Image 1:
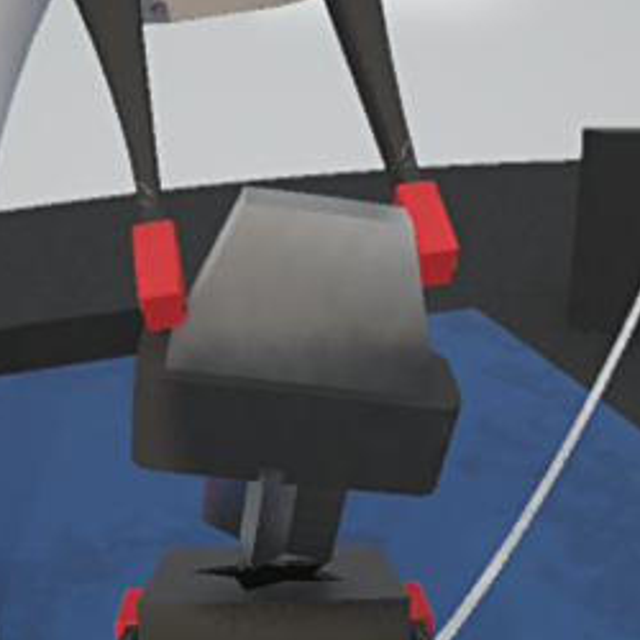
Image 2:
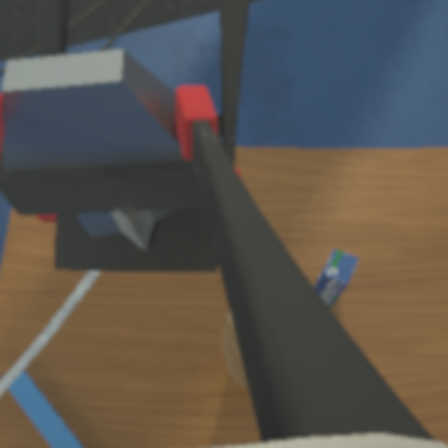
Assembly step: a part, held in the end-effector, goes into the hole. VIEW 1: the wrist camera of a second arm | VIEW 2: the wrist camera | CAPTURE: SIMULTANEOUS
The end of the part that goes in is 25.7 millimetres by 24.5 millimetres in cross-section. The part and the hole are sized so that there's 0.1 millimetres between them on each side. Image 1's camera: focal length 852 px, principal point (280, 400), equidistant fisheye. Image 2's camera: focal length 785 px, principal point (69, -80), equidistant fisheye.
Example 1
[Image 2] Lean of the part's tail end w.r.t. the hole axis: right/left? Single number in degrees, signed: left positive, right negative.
8

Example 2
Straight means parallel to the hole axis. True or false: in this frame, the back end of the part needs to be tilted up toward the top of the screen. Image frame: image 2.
False

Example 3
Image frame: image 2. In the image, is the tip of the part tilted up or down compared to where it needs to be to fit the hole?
down

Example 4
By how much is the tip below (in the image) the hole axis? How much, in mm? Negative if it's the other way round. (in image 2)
3
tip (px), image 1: (271, 529)
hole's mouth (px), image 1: (272, 570)
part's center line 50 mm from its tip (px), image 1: (313, 291)
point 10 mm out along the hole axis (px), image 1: (271, 518)
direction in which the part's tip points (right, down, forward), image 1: [-0.14, 0.84, 0.53]
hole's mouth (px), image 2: (135, 195)
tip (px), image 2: (133, 209)
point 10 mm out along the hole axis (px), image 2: (132, 197)
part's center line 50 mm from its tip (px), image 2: (81, 109)
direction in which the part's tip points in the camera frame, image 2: [0.29, 0.72, 0.63]
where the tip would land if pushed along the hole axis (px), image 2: (136, 207)
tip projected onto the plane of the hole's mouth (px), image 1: (272, 566)

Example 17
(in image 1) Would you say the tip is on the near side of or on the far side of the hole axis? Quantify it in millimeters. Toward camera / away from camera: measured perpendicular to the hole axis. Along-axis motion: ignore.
far side, 3 mm
